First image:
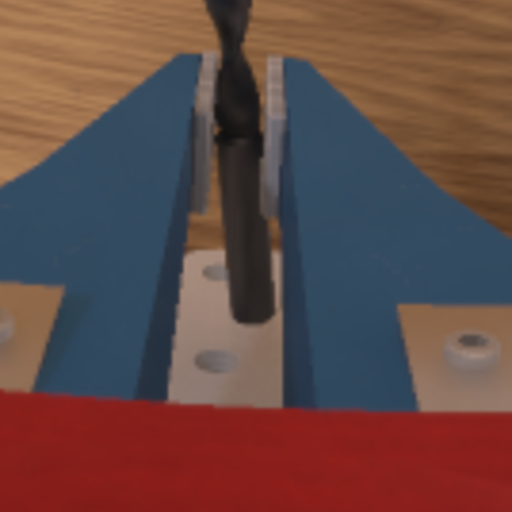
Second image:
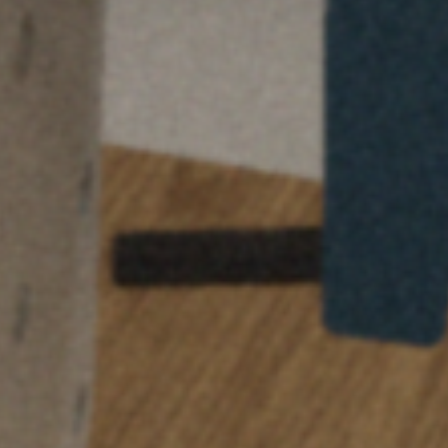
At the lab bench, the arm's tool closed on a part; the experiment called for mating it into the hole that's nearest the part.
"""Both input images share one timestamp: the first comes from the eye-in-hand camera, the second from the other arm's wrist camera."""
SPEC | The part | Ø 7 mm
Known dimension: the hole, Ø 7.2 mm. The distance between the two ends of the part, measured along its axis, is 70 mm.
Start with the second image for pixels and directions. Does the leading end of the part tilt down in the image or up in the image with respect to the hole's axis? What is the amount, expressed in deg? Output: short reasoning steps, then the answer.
Leading end at (113, 260)
20 mm back along its center line: (279, 256)
If it were straight, that would be at (276, 281)
The difference has a component of 24.7 px up in the image
At about 8.45 px/mm, that's 24.7 / 8.45 = 2.9 mm
Its back end leans asin(2.9 / 20) = 8° that way, so its leading end points down in the image
Answer: Down, 8°
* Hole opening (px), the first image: (217, 361)
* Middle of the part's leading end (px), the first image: (253, 316)
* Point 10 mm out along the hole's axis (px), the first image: (220, 302)
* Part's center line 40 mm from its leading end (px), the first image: (233, 75)
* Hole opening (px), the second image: (86, 189)
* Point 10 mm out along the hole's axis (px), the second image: (166, 199)
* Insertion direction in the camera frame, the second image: [-0.96, -0.15, 0.22]
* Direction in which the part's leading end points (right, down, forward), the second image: [-0.98, 0.00, 0.19]
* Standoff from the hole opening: 4.7 mm
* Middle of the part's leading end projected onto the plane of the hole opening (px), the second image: (75, 255)
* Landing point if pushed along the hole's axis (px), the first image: (252, 343)
